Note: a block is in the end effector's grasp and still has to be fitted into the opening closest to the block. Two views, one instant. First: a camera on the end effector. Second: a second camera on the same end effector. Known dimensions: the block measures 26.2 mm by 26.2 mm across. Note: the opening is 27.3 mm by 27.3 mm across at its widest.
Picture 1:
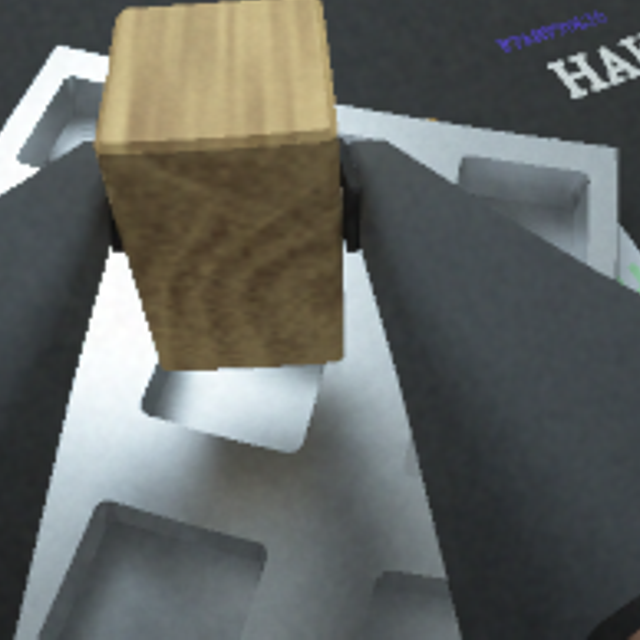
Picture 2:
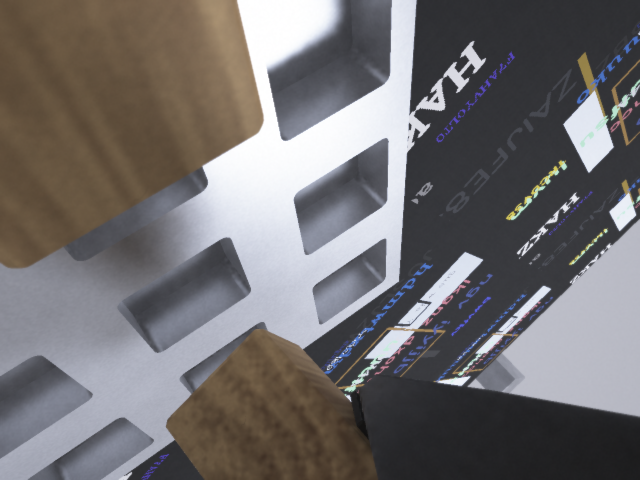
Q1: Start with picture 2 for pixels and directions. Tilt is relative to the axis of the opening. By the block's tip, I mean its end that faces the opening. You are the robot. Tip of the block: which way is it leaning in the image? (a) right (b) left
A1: b
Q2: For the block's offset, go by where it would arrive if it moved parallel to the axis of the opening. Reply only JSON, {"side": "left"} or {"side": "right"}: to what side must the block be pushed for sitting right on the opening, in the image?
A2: {"side": "right"}
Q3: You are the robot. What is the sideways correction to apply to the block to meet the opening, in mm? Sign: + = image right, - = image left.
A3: +2 mm
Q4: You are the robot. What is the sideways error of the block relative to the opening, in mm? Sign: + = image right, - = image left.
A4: -2 mm
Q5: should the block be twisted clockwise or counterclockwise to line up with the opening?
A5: clockwise
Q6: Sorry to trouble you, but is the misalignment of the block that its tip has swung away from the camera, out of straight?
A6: No
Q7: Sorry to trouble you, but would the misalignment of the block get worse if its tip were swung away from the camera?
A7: No
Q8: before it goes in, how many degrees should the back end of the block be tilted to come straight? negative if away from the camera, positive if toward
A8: +3°
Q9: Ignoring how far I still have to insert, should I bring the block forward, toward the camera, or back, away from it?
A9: I should bring it forward.
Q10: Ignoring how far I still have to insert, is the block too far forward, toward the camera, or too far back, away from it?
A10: It's too far back.
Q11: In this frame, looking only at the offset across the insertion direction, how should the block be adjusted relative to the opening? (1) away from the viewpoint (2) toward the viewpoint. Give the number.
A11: 2
